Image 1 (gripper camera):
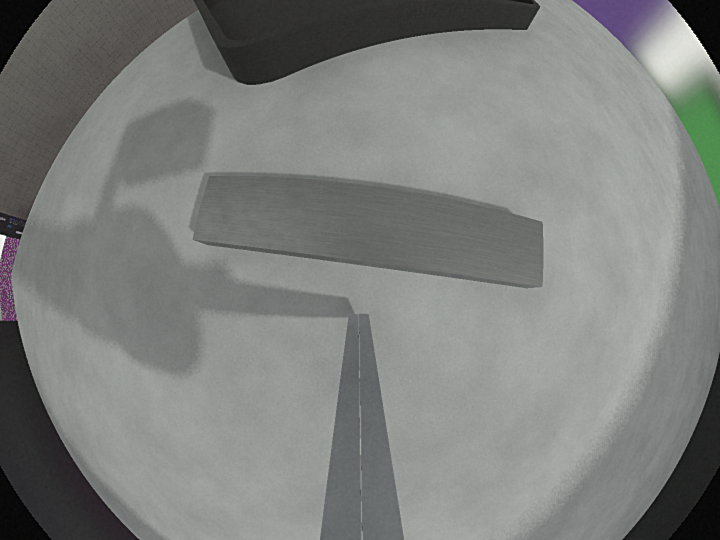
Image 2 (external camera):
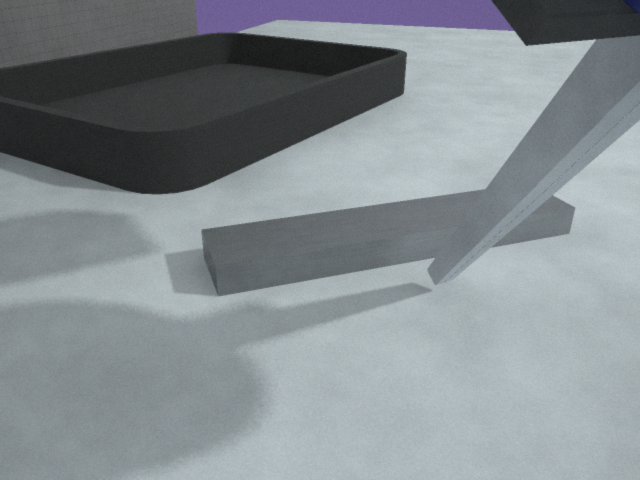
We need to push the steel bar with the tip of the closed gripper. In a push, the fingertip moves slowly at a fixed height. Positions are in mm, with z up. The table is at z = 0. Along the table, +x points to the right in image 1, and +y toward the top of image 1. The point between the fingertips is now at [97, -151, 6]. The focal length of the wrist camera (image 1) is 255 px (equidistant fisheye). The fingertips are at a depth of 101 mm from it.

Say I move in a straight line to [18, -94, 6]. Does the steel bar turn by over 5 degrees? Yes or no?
Yes

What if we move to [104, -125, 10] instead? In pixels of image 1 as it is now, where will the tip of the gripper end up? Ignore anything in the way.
[377, 252]

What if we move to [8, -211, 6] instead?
[187, 423]
